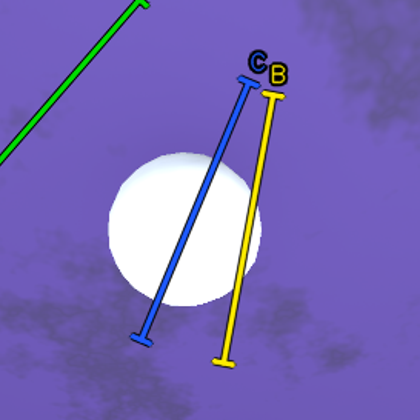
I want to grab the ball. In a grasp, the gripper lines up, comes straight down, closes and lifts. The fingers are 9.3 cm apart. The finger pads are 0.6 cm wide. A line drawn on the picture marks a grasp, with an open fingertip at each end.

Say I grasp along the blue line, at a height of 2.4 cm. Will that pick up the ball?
Yes
